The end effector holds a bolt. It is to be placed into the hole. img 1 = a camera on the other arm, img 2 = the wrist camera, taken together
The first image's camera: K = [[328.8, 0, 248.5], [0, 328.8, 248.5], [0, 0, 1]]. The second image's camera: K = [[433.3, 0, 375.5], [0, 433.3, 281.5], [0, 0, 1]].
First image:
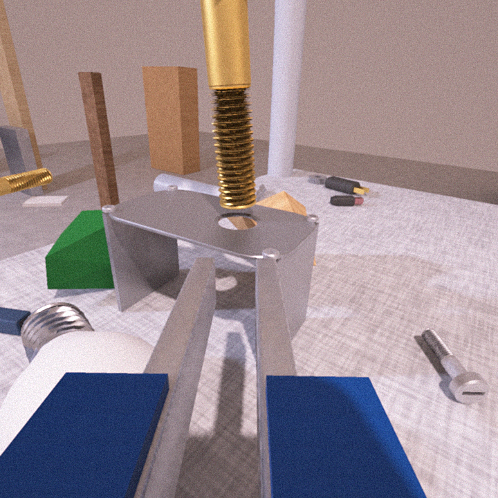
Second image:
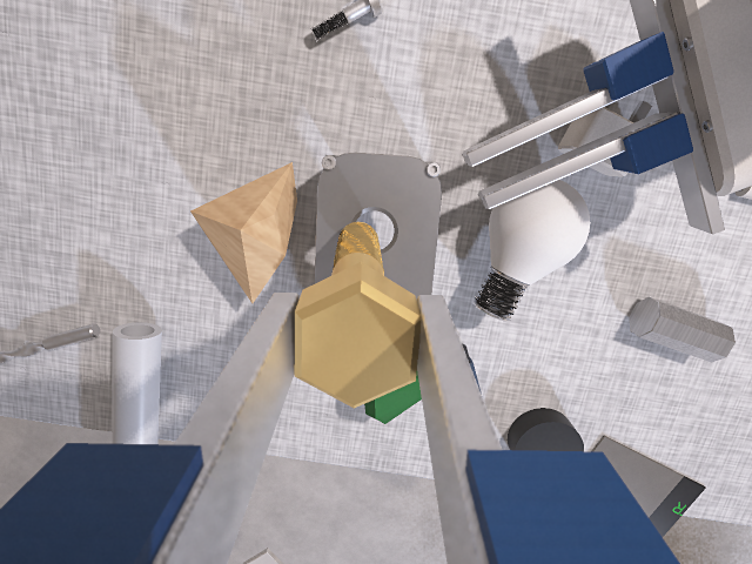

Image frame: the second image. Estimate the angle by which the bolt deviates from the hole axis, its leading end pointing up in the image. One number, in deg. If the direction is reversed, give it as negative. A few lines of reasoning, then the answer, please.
Leading end at (358, 240)
50 mm back along its center line: (358, 273)
If it were straight, that would be at (352, 263)
The difference has a component of 10.2 px down in the image
At about 2.57 px/mm, that's 10.2 / 2.57 = 4.0 mm
Its tail end leans asin(4.0 / 50) = 5° that way, so its leading end points up in the image
=> 5

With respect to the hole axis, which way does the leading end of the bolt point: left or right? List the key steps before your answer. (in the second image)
Leading end at (358, 240)
50 mm back along its center line: (358, 273)
If it were straight, that would be at (352, 263)
The difference has a component of 5.9 px right
At about 2.64 px/mm, that's 5.9 / 2.64 = 2.2 mm
Its tail end leans asin(2.2 / 50) = 3° that way, so its leading end points left
=> Left

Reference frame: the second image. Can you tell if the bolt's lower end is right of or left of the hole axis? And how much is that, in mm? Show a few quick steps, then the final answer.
Leading end at (358, 240), hole at (373, 231)
Gap along the axis ≈ 6.2 mm
Pushed straight in, it lands at (359, 238)
Its miss has a component of 15.0 px left
Scale that way ≈ 1.99 px/mm
Offset = 15.0 / 1.99 = 7.5 mm
=> 7.5 mm left

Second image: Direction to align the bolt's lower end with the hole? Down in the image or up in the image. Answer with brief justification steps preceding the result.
Leading end at (358, 240), hole at (373, 231)
Gap along the axis ≈ 6.2 mm
Pushed straight in, it lands at (359, 238)
Its miss has a component of 7.5 px down in the image
Scale that way ≈ 1.98 px/mm
Offset = 7.5 / 1.98 = 3.8 mm
=> Up

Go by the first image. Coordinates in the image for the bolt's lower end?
(238, 203)

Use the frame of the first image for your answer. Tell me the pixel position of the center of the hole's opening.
(237, 220)

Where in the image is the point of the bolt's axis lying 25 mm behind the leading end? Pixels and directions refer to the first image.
(234, 155)

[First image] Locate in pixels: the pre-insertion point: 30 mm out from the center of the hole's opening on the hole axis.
(239, 161)

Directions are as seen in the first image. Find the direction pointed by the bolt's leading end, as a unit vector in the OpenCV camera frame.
[0.05, 0.89, 0.44]

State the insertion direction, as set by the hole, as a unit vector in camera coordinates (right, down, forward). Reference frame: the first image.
[-0.04, 0.90, 0.44]

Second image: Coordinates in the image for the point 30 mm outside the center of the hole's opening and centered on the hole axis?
(373, 241)

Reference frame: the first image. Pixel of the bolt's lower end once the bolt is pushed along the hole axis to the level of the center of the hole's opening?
(238, 214)
